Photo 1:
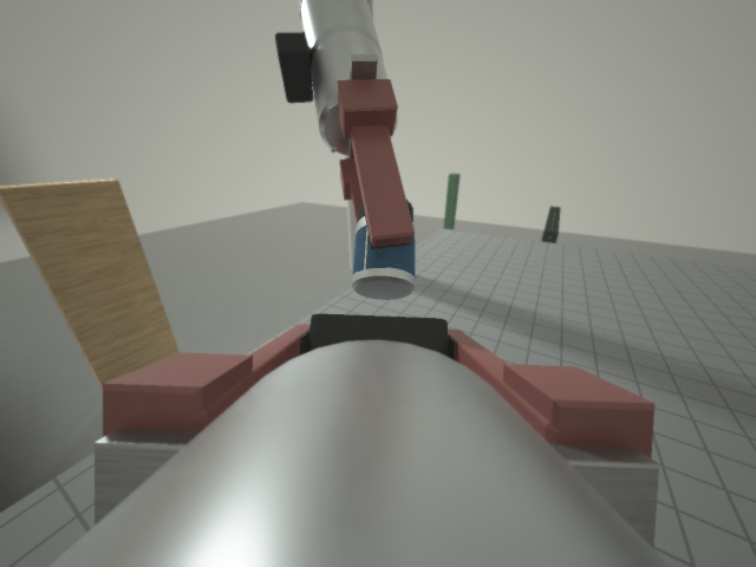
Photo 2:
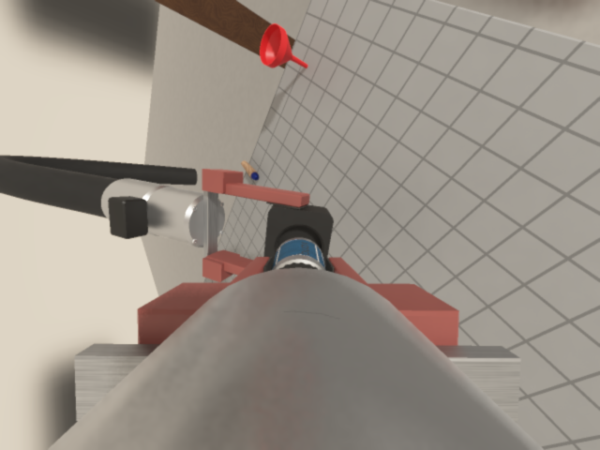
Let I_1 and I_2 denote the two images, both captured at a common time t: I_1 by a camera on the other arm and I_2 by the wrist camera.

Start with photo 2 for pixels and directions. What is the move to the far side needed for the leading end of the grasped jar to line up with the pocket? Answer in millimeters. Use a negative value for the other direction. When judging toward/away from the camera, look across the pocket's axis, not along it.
-0.4
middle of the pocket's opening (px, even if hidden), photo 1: [380, 329]
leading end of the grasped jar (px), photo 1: [383, 291]
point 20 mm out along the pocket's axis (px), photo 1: [382, 295]
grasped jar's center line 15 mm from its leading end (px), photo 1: [384, 267]
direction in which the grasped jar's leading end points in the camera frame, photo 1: [-0.04, 0.93, -0.36]
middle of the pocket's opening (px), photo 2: [299, 248]
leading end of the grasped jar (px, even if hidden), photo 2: [298, 259]
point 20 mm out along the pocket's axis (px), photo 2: [299, 257]
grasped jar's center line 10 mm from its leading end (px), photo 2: [298, 264]
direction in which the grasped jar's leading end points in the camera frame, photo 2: [0.00, -0.26, 0.96]
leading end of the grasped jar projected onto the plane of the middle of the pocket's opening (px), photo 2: [299, 248]
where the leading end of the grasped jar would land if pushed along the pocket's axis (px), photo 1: [381, 329]

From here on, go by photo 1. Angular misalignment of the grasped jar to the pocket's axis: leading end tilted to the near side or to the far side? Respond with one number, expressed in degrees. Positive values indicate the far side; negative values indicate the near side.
0

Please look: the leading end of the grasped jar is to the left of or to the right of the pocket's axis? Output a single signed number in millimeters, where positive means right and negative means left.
+0.4
